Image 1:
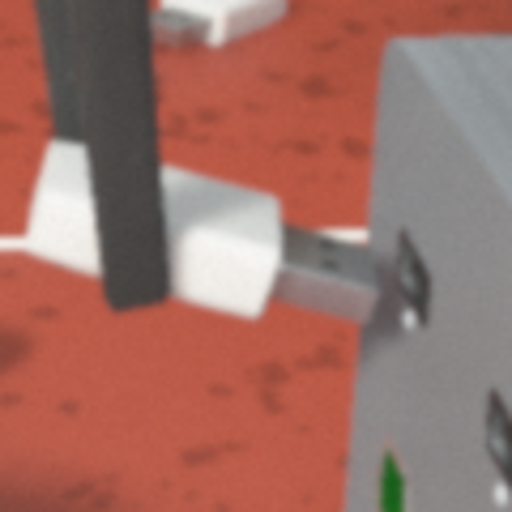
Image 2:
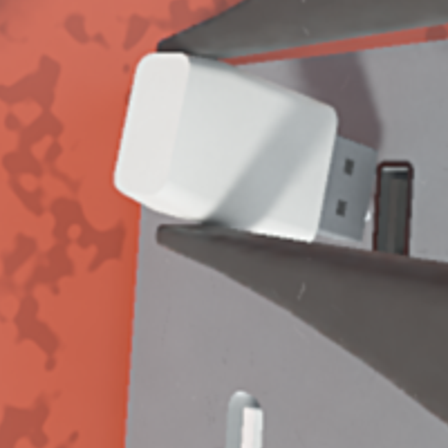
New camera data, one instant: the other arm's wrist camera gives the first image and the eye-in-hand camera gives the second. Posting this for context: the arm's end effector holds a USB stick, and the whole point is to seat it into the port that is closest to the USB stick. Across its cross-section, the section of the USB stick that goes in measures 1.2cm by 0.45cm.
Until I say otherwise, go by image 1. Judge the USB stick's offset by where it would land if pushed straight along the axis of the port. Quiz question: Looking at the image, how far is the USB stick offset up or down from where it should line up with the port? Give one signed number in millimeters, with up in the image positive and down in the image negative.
-1 mm
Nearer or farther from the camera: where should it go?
nearer
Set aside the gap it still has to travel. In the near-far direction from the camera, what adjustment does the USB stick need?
Move it nearer the camera.
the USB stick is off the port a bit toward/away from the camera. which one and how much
away, 3 mm
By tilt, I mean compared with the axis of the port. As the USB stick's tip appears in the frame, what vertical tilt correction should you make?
Tip tilted up
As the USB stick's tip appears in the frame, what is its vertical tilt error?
Tip tilted down
